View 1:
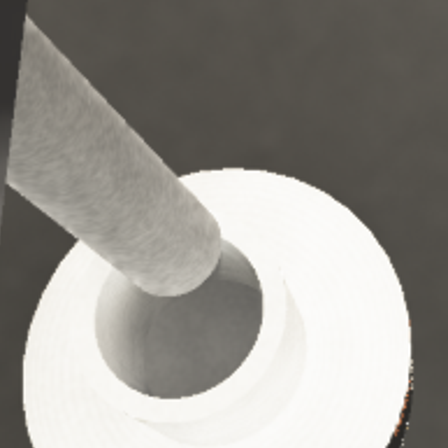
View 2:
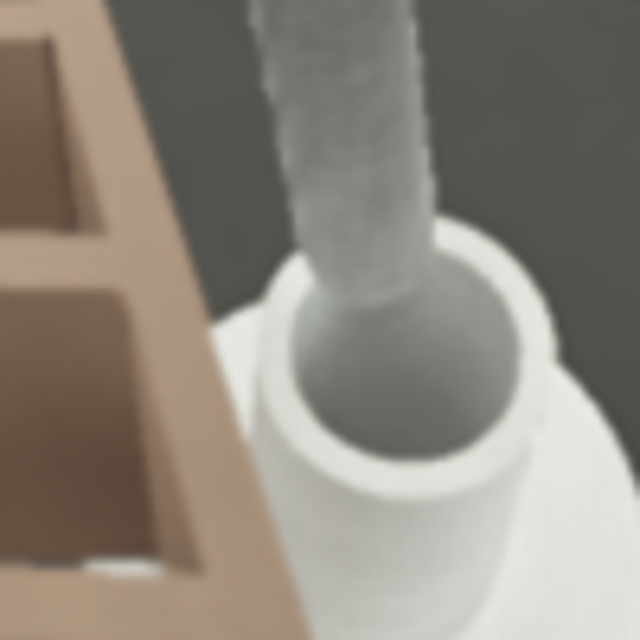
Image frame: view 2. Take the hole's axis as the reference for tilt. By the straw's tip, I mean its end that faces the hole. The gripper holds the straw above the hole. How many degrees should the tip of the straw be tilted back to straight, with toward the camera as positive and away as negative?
+4.8°

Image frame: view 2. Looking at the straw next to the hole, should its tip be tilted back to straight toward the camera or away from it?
Its tip should be tilted back toward the camera.

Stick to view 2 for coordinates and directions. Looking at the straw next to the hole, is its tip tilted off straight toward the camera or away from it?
Its tip is tilted off away from the camera.

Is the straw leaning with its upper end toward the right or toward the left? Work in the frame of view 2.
Its upper end is leaning toward the left.

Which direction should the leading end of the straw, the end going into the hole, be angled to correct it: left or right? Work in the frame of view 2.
left

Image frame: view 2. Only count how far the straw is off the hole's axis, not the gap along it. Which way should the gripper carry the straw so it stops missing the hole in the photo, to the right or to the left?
It should carry it to the right.

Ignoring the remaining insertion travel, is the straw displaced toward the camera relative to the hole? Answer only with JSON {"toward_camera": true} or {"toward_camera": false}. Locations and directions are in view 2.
{"toward_camera": false}

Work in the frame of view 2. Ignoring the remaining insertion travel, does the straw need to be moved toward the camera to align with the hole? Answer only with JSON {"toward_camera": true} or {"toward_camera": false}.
{"toward_camera": true}
